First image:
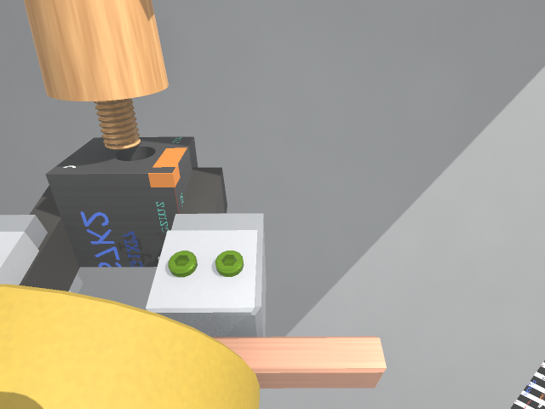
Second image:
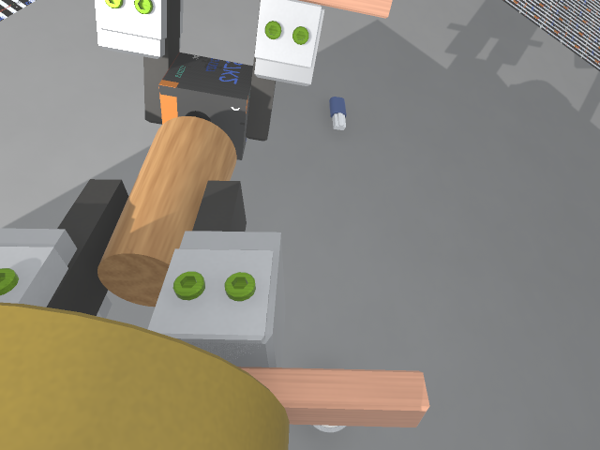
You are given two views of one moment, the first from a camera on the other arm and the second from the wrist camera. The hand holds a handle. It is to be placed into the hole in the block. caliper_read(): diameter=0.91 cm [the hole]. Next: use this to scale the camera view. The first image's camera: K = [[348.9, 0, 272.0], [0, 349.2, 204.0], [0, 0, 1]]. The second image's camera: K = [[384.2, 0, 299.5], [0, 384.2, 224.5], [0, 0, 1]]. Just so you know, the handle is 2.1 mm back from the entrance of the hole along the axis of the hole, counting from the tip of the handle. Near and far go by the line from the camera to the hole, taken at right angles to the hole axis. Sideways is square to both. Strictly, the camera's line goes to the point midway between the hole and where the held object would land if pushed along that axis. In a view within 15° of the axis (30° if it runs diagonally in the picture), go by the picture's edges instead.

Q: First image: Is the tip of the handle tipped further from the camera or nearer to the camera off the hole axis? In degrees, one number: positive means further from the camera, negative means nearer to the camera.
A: 0.4
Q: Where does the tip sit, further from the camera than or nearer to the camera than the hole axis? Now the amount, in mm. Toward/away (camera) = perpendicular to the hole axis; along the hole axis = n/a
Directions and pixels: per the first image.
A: Further, 2 mm
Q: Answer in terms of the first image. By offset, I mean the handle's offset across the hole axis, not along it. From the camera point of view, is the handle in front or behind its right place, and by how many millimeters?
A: Behind, 2 mm
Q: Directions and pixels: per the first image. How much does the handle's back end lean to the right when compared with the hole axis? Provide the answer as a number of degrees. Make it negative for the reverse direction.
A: 0.7
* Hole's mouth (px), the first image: [135, 153]
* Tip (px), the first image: [123, 143]
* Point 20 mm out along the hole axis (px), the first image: [115, 60]
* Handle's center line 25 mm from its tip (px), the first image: [96, 21]
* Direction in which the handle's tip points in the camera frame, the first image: [-0.01, 0.87, 0.50]
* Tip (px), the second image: [205, 130]
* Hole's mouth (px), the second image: [198, 123]
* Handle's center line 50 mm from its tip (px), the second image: [157, 248]
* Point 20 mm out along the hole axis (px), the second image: [182, 161]
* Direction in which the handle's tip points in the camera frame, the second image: [0.04, -0.70, 0.71]
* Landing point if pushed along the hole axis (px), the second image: [206, 126]
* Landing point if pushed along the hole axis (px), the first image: [125, 152]
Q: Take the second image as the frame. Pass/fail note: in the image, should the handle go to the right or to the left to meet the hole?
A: To the left
